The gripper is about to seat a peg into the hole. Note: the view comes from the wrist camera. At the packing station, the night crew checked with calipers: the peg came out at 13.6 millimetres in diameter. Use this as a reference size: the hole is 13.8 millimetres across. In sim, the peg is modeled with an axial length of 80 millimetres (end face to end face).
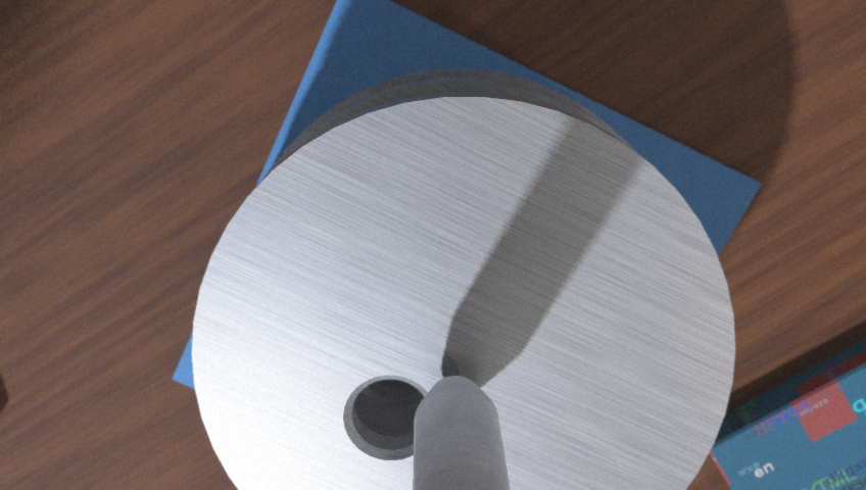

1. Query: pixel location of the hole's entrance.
x=390, y=418
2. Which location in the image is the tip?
x=455, y=400
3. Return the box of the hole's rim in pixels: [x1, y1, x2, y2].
[351, 382, 429, 453]
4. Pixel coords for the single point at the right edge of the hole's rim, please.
x=429, y=419
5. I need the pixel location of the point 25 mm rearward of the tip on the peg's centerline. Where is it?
x=460, y=478
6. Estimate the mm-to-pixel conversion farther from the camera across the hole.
5.2
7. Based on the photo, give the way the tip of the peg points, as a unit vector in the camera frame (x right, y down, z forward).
[0.00, -0.29, 0.96]
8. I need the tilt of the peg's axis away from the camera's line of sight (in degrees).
26 degrees
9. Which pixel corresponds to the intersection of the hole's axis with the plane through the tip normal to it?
x=389, y=430
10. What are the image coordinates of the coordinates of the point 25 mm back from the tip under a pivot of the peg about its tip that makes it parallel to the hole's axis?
x=459, y=477
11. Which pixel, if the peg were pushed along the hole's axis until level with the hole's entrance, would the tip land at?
x=454, y=388
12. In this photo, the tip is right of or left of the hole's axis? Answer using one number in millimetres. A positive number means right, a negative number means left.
11
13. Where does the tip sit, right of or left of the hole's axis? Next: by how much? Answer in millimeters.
Right, 11 mm
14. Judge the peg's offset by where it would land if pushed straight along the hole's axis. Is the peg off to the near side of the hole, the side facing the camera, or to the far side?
near
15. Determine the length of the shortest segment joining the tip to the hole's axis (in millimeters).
13 mm
